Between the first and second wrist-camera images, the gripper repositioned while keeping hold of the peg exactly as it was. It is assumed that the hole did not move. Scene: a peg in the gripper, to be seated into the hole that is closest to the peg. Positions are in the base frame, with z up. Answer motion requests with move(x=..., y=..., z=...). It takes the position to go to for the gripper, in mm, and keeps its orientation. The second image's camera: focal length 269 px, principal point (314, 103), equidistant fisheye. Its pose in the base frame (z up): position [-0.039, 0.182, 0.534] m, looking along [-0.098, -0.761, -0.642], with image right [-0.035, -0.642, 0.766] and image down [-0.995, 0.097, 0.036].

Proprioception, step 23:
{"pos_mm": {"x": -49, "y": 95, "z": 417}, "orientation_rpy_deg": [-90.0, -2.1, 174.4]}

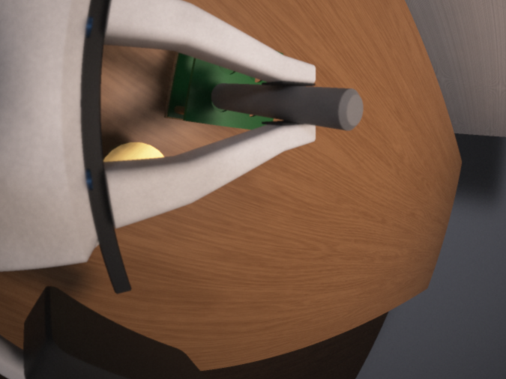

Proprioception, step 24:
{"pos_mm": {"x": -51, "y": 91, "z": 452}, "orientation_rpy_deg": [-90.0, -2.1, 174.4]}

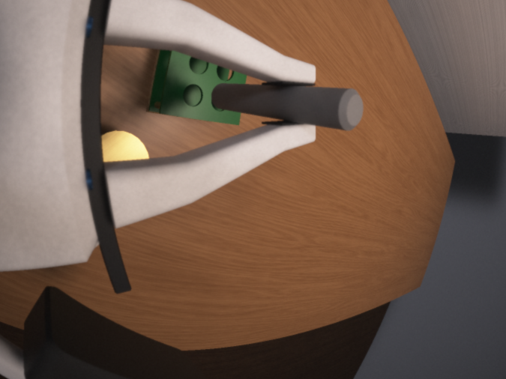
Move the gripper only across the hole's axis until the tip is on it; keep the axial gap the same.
move(x=-51, y=93, z=452)
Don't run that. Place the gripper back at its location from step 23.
move(x=-49, y=95, z=417)
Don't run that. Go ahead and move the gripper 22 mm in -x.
move(x=-73, y=91, z=452)
